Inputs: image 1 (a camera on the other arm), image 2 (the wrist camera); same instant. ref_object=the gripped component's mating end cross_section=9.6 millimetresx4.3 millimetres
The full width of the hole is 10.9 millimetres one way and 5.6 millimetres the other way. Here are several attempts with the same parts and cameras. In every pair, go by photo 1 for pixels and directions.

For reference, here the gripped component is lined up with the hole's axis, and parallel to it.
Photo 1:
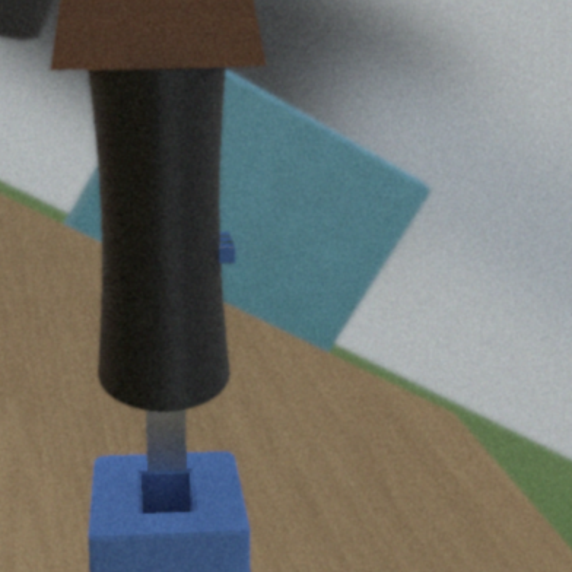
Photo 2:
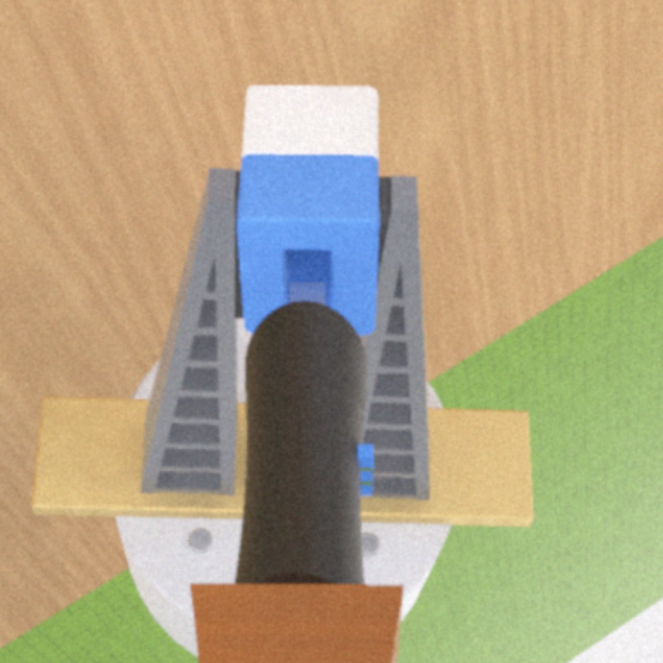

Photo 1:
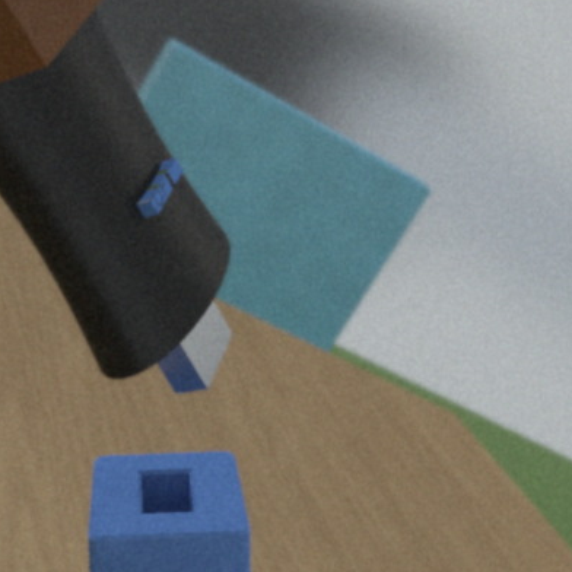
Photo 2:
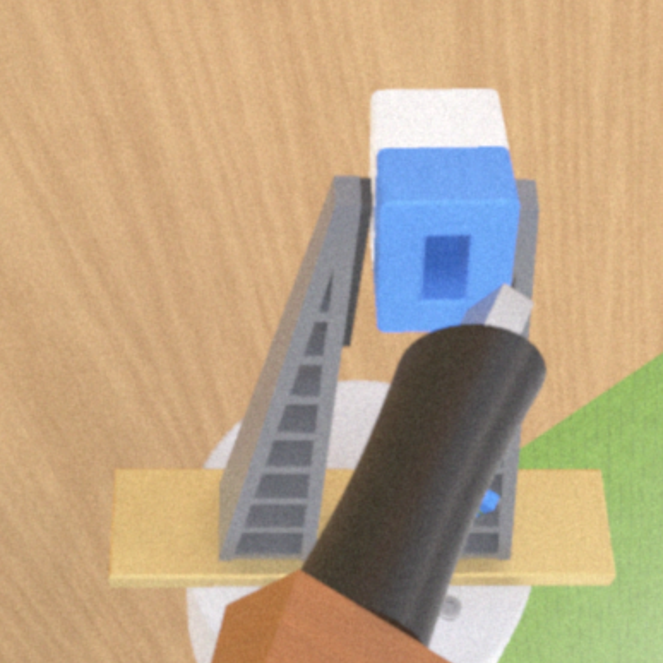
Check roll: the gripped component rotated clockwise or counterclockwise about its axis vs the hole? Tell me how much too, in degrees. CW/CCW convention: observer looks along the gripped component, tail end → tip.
Clockwise, 27°

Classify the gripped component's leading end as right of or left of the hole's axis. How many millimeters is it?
Right, 5 mm

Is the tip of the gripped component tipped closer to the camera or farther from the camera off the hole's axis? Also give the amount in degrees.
Farther, 16°
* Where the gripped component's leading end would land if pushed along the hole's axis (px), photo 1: [206, 467]
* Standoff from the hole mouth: 13 mm

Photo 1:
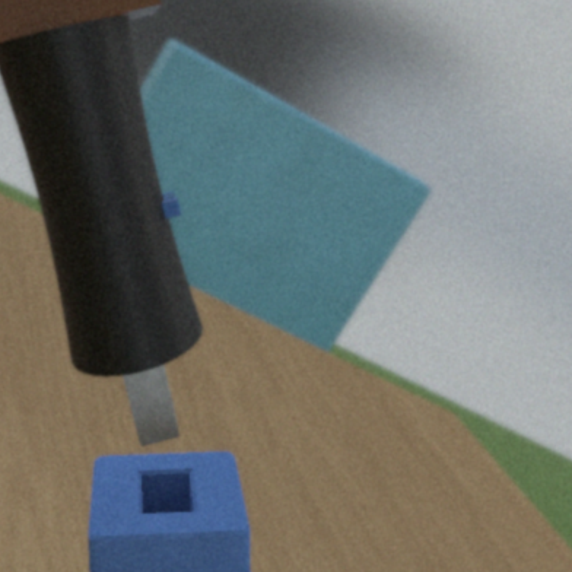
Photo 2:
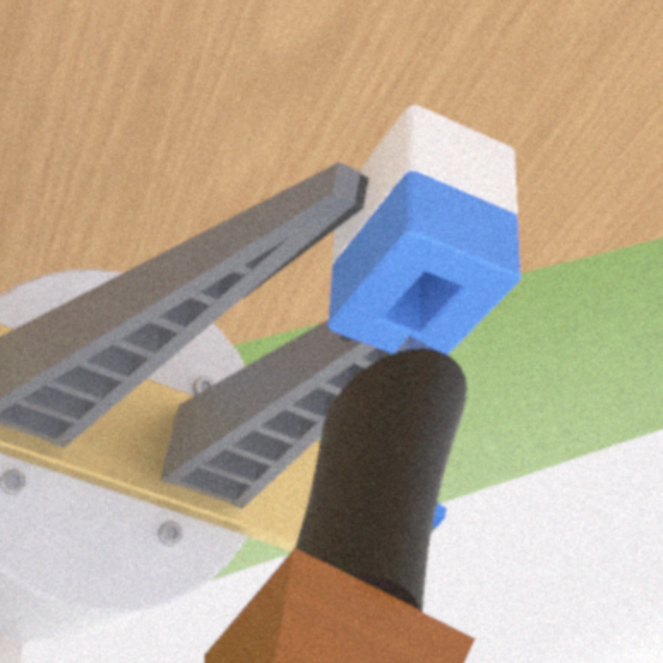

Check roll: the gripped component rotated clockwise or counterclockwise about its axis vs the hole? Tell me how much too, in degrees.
Counterclockwise, 2°

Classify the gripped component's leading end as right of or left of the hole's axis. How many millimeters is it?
Left, 1 mm

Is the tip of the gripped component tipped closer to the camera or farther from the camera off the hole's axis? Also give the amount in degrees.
Closer, 4°
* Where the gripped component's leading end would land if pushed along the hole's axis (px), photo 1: [160, 500]
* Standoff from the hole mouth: 8 mm

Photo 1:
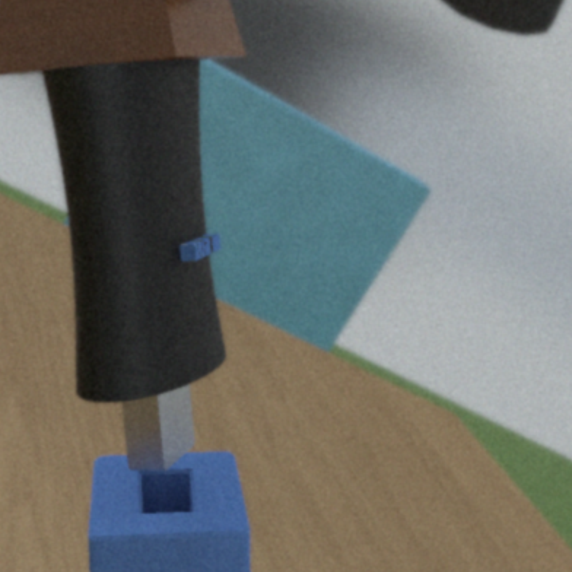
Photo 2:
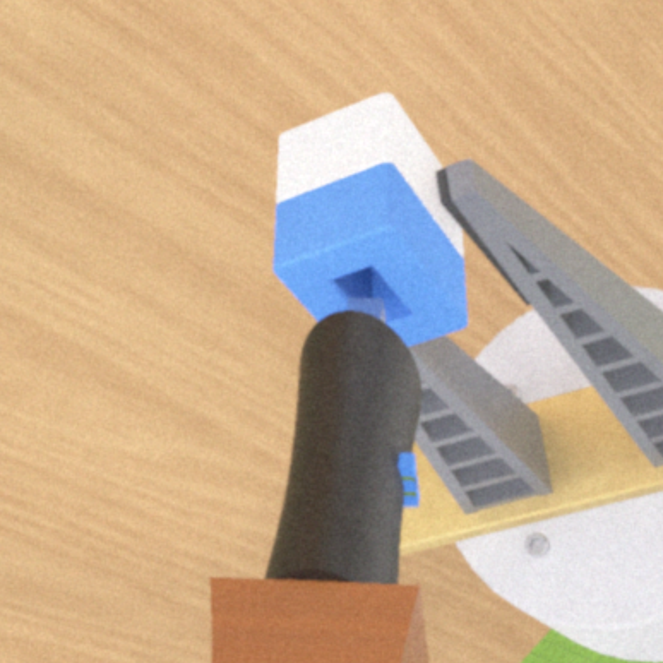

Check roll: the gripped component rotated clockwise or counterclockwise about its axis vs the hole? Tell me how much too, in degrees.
Clockwise, 23°

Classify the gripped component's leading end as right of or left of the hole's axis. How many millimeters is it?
0 mm

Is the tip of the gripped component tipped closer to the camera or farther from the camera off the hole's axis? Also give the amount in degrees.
Closer, 5°
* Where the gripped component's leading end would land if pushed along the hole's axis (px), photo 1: [163, 489]
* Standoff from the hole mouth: 4 mm

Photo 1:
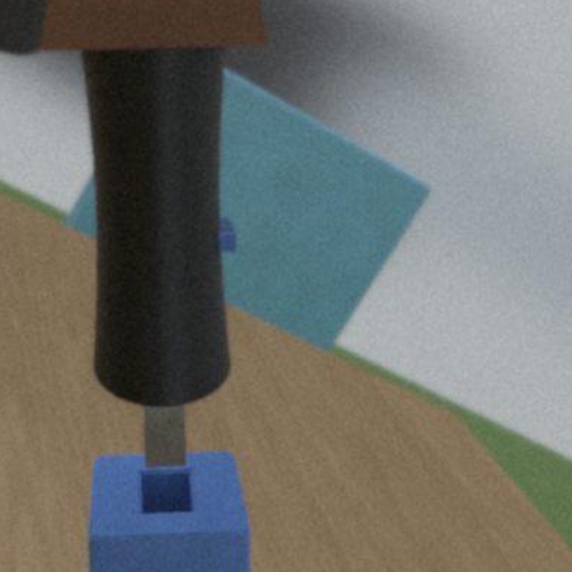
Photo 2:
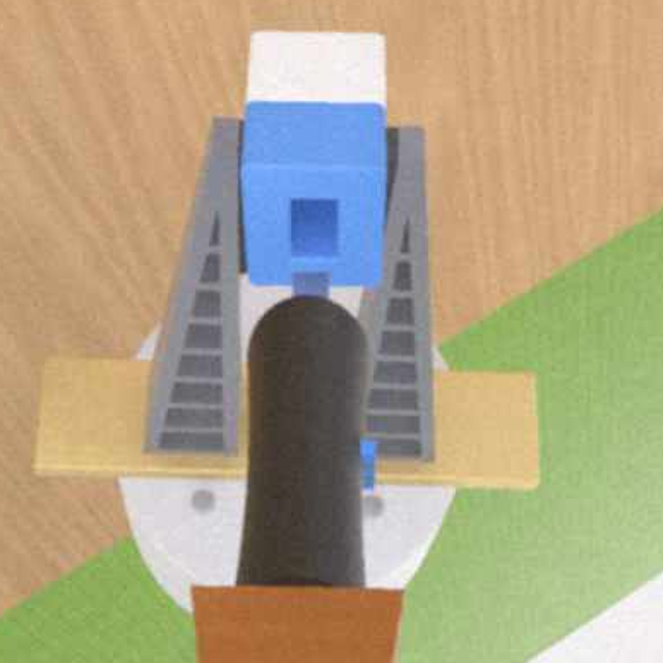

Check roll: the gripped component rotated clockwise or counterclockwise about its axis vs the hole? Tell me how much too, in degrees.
0°

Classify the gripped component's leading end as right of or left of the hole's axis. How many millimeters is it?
0 mm

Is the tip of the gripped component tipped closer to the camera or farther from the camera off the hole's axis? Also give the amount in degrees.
Farther, 1°
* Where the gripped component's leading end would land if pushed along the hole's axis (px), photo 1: [166, 506]
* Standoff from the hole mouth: 7 mm

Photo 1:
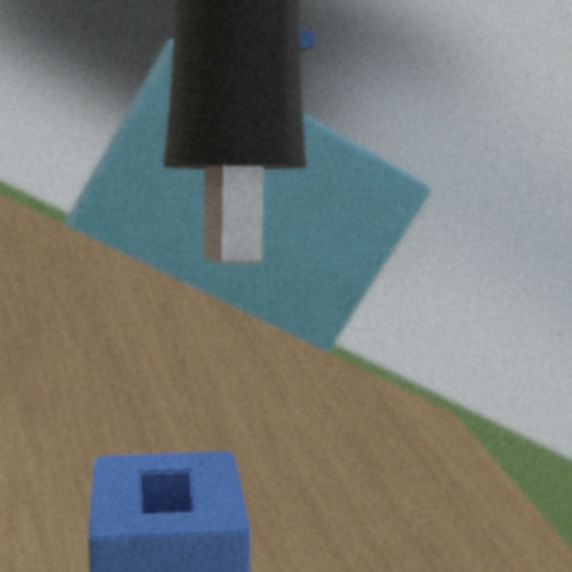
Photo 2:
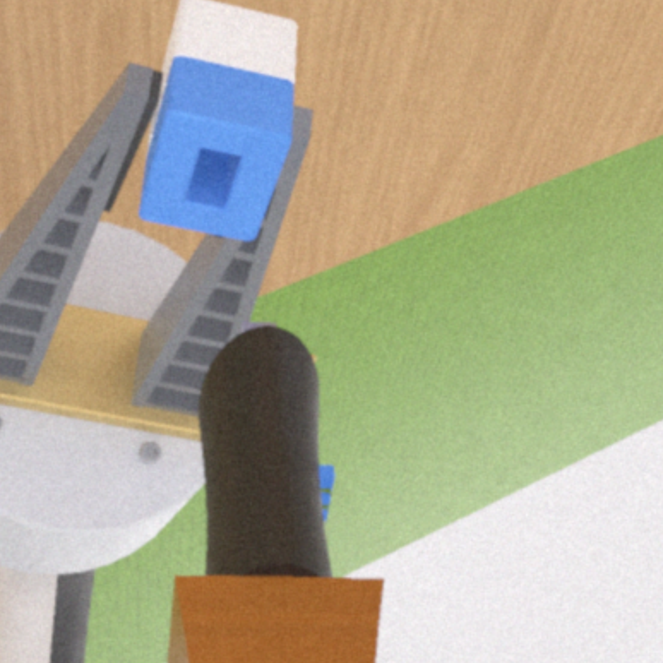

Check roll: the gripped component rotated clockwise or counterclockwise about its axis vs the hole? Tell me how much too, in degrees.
Counterclockwise, 9°

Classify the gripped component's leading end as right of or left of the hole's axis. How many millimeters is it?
Right, 8 mm

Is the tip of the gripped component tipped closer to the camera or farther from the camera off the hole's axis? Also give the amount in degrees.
Closer, 10°
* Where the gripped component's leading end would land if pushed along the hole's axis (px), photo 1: [234, 489]
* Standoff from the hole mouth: 27 mm
